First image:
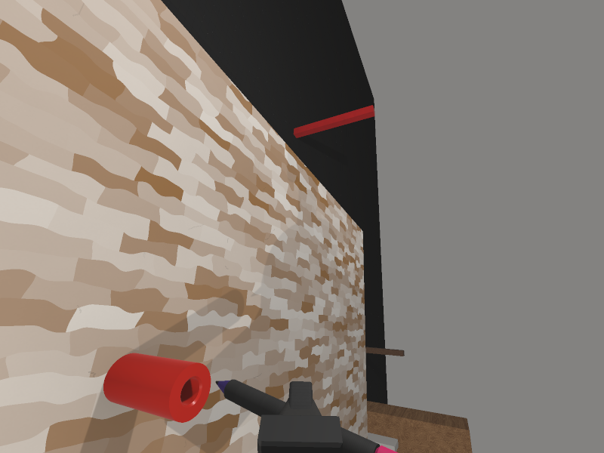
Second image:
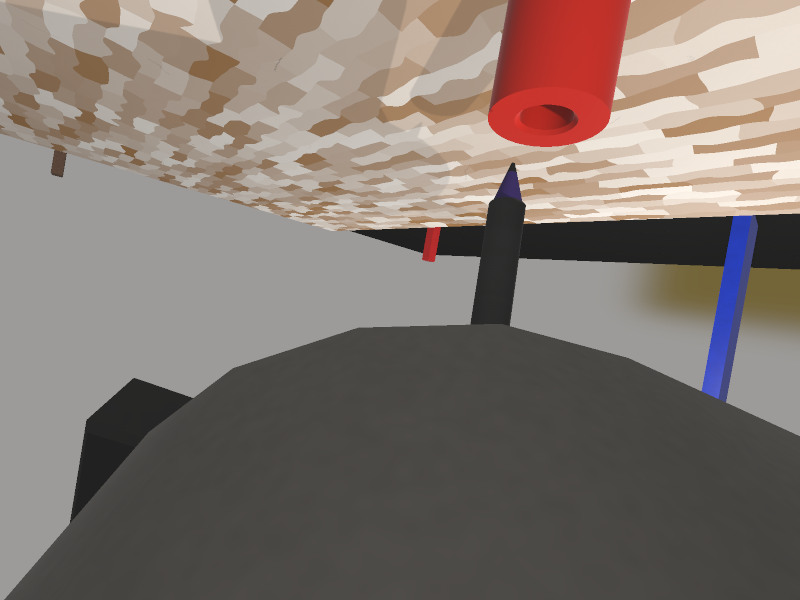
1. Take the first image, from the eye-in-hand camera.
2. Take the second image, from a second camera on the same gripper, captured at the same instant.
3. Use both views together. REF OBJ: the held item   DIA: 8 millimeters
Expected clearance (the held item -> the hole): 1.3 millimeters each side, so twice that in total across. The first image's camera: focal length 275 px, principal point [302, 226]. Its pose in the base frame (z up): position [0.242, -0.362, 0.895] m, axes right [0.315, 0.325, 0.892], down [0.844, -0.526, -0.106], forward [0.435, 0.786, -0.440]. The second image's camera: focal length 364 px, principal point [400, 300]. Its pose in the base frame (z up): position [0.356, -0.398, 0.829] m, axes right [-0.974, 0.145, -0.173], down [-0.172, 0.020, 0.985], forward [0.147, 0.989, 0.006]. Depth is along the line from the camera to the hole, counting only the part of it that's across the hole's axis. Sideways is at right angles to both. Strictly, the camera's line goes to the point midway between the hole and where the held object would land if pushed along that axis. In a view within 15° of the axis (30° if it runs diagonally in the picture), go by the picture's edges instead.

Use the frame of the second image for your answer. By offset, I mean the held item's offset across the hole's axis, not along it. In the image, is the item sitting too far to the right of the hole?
No
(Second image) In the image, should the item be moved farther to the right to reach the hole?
Yes
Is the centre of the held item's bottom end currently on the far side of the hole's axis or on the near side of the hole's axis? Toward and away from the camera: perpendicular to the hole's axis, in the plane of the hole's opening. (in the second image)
Far side
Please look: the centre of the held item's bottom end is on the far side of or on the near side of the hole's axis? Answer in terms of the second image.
Far side
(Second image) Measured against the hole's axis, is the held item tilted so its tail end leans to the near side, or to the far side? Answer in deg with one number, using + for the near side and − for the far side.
10
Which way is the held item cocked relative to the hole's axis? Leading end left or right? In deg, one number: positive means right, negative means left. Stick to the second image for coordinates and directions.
-2
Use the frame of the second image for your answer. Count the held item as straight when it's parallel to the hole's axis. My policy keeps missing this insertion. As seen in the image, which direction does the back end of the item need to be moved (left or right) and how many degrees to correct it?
Left, 2 degrees
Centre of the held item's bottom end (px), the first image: [216, 381]
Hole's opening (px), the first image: [191, 391]
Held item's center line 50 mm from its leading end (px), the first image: [302, 423]
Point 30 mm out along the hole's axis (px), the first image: [244, 403]
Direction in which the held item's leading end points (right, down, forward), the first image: [-0.81, 0.02, 0.58]
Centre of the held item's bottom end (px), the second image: [513, 163]
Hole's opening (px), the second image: [545, 121]
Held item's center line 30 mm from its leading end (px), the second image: [494, 289]
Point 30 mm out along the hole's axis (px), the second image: [519, 265]
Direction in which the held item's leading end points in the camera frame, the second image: [0.18, -0.97, 0.17]
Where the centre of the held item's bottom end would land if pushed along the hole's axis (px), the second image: [517, 137]
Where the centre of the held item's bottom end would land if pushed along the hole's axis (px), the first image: [206, 380]
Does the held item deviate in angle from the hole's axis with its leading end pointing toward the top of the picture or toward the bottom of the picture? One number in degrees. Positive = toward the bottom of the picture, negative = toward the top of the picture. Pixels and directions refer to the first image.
-9
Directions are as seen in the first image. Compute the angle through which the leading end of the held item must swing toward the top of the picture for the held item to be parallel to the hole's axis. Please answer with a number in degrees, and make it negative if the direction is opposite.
-9
